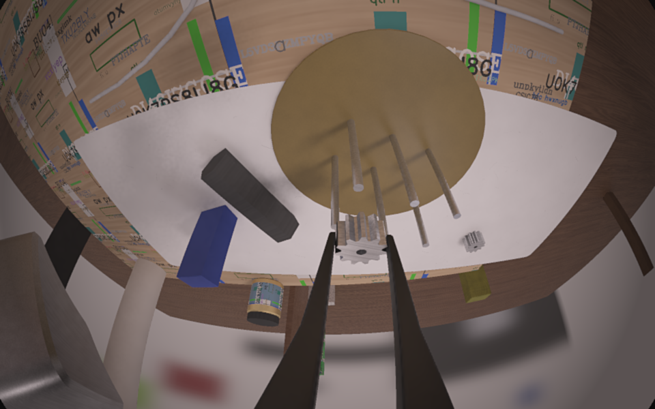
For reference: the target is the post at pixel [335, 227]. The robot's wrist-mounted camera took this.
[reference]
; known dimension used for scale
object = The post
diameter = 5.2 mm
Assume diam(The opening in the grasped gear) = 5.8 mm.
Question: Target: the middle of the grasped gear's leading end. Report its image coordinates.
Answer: [359, 227]
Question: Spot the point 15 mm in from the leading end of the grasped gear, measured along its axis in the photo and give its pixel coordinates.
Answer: [361, 249]
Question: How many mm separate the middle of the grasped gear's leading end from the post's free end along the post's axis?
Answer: 2 mm
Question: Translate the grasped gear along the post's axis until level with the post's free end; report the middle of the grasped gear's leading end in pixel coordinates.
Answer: [359, 225]
